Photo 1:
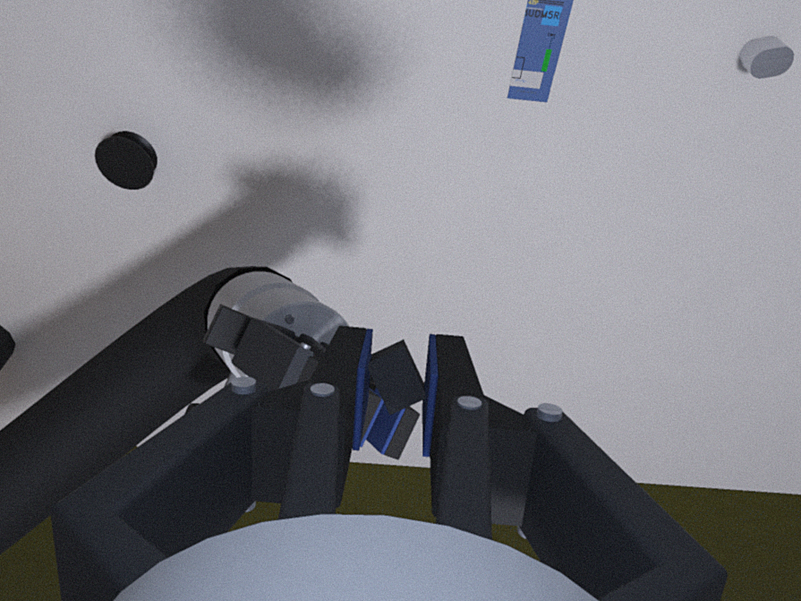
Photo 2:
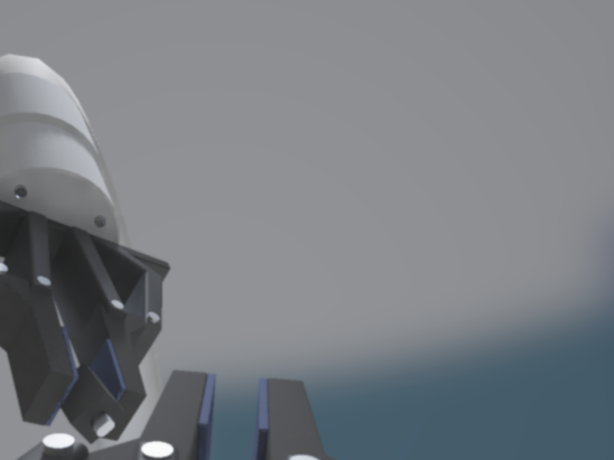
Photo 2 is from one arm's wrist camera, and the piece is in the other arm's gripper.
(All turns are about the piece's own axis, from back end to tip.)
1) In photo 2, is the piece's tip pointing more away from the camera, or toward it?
Toward

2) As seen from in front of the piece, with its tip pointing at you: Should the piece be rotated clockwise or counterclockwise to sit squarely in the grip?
Counterclockwise

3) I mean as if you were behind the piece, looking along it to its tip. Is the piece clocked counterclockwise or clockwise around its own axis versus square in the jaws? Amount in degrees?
30 degrees counterclockwise

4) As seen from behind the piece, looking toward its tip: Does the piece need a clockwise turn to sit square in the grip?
Yes

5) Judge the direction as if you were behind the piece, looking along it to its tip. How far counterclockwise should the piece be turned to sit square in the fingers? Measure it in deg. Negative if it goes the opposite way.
-30
